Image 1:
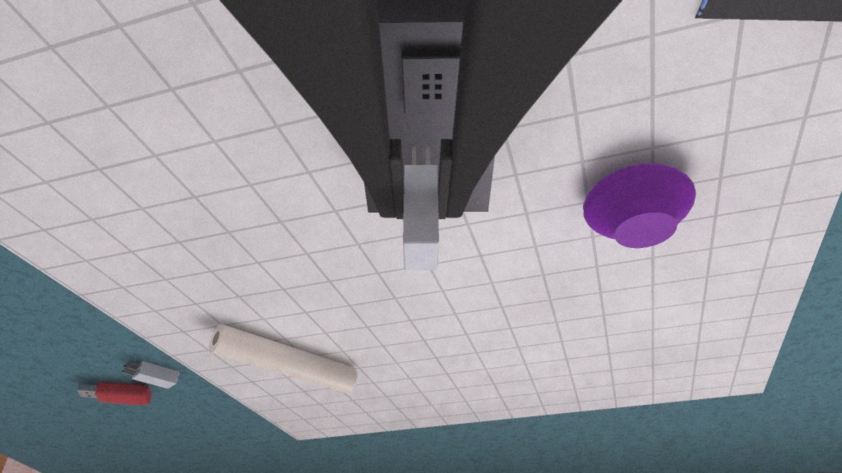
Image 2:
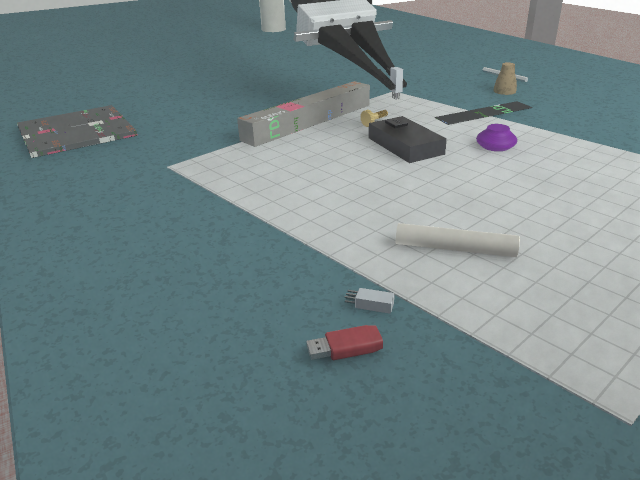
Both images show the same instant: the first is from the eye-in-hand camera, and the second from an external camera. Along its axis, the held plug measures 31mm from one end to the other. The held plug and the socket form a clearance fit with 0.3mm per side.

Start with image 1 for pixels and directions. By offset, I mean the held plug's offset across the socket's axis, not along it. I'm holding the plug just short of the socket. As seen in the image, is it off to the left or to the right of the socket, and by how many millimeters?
To the left, 3 mm
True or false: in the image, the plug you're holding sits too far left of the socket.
True
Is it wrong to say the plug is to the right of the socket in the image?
Yes
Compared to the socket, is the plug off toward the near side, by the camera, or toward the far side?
Toward the far side, 2 mm.
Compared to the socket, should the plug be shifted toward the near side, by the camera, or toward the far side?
Toward the near side, 2 mm.
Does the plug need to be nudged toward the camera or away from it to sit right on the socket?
Toward it
